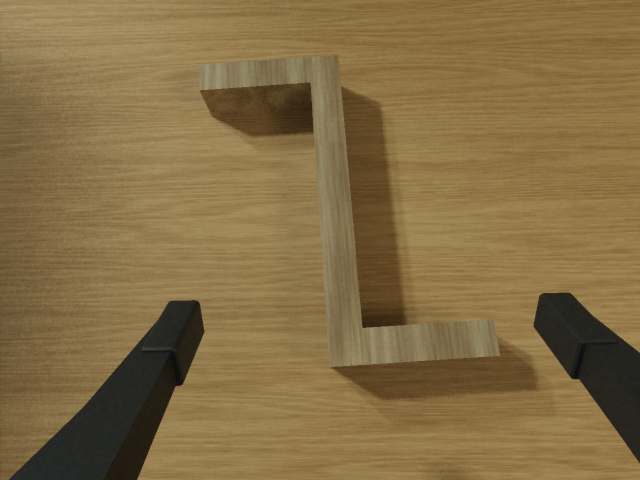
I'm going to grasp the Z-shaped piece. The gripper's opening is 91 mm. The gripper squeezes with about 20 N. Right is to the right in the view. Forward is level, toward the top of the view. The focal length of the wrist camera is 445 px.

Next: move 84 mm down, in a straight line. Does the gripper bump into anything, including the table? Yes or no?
Yes

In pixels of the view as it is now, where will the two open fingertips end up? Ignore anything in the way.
(253, 336) and (454, 332)

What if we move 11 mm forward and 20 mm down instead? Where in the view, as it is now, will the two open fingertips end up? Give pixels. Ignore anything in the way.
(221, 290) and (504, 284)
